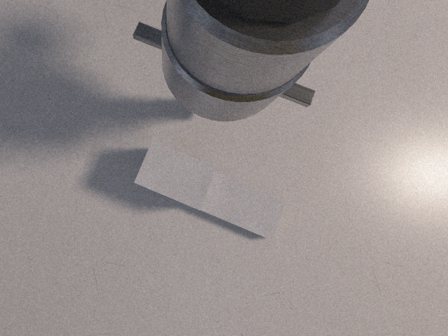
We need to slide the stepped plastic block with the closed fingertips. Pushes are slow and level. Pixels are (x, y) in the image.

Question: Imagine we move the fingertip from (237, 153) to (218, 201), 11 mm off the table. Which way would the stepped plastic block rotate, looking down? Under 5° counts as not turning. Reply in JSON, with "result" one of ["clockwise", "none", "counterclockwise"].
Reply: {"result": "clockwise"}
